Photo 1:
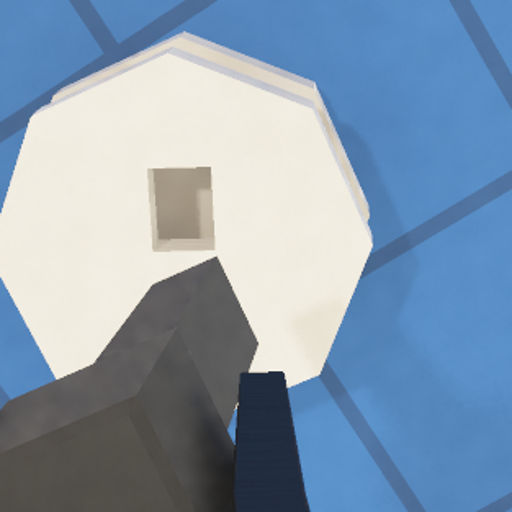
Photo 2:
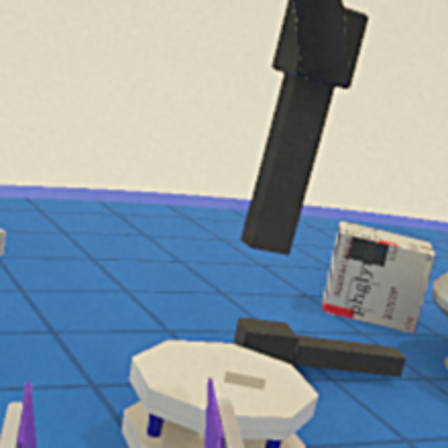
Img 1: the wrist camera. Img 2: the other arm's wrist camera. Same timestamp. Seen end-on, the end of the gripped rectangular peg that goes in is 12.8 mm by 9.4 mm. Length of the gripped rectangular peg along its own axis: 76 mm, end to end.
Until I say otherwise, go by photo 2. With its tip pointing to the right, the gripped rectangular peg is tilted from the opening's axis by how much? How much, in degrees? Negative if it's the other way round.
-4

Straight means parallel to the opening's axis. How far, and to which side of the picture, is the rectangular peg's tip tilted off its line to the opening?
4° to the left

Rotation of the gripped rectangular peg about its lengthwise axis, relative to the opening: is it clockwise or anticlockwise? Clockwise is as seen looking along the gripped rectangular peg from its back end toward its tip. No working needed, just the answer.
anticlockwise

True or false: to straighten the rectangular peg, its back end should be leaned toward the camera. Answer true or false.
true

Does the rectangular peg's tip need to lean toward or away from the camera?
It needs to lean away from the camera.

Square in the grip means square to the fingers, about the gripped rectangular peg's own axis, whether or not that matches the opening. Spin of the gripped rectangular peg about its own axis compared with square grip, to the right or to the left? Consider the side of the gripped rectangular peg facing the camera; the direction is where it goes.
right

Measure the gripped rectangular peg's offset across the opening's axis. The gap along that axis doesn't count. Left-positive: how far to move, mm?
-2 mm

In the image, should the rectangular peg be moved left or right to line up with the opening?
Right

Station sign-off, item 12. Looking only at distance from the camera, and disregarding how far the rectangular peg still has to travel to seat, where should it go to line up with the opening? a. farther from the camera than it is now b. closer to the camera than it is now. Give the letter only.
a

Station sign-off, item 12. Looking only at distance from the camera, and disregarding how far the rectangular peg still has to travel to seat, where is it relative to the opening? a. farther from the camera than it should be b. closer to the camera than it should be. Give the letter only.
b

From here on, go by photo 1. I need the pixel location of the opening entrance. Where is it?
[181, 209]

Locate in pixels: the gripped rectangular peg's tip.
[206, 314]

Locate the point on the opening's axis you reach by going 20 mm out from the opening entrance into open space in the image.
[168, 242]

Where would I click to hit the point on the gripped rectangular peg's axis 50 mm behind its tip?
[140, 435]

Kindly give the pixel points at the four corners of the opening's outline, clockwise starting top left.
[146, 168], [211, 166], [215, 250], [152, 251]

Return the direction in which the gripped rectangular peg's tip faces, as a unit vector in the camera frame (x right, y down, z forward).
[0.06, -0.30, 0.95]

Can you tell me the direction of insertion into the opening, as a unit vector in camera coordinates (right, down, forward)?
[0.01, -0.36, 0.93]

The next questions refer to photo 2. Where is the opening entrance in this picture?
[245, 380]

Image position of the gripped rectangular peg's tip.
[264, 247]

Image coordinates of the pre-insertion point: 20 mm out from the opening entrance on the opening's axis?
[257, 324]

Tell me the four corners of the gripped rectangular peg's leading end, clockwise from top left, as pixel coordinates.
[239, 240], [277, 247], [289, 255], [250, 248]

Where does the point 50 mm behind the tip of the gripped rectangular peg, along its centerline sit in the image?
[307, 88]

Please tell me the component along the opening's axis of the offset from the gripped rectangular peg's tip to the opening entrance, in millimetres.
47 mm

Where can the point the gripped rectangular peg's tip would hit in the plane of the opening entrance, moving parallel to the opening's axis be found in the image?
[236, 387]

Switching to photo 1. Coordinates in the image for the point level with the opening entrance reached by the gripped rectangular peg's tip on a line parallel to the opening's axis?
[229, 224]

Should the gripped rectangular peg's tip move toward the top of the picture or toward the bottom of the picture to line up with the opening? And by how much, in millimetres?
up, 2 mm

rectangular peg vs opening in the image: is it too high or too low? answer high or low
low
